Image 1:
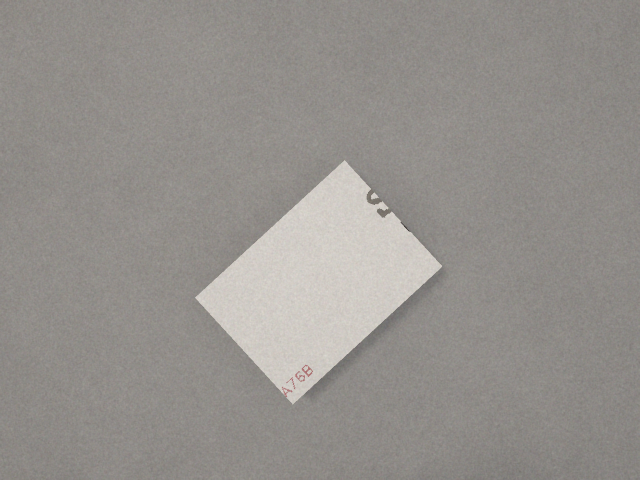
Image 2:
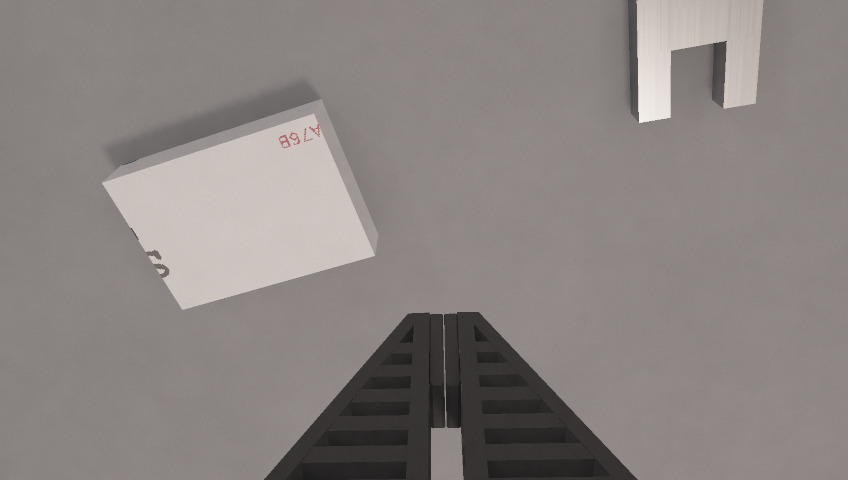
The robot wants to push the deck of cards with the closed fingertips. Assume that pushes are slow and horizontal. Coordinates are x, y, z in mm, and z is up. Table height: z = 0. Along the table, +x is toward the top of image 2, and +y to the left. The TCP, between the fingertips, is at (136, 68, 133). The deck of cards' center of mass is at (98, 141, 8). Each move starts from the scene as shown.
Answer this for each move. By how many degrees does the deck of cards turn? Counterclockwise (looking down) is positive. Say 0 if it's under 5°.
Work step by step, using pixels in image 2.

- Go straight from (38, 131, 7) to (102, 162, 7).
Center of mass: (248, 210)
Path: (292, 331) to (193, 198)
Looking along the push, its line passes 17 mm left of the center of mass.
Pushing on the left turns it clockwise.
Answer: -39

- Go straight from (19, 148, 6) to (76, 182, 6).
Center of mass: (248, 210)
Path: (258, 364) to (156, 254)
Looking along the push, its line passes 46 mm left of the center of mass.
Pushing on the left turns it clockwise.
Answer: -25
